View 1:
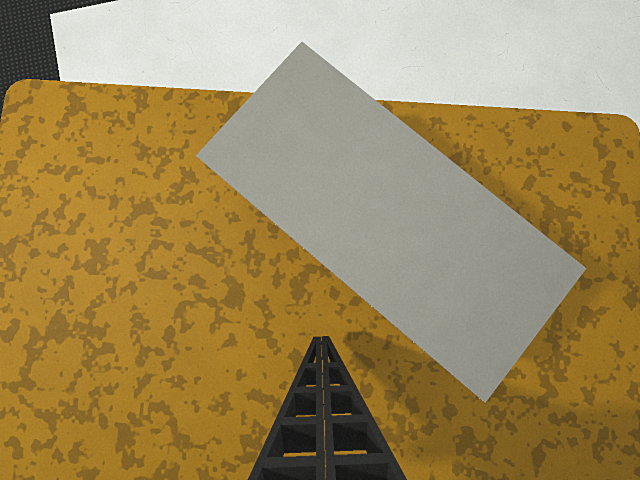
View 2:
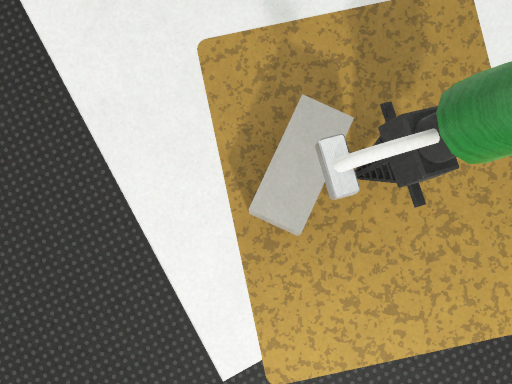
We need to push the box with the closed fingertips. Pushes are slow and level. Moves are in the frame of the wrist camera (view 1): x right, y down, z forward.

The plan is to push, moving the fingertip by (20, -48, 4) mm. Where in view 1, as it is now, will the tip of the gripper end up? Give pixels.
(358, 250)

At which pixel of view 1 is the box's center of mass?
(370, 223)

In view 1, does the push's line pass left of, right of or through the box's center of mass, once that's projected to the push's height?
Through it

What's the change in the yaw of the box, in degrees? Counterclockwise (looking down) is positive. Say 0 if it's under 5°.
0

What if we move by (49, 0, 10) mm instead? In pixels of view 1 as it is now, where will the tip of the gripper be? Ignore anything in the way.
(408, 334)
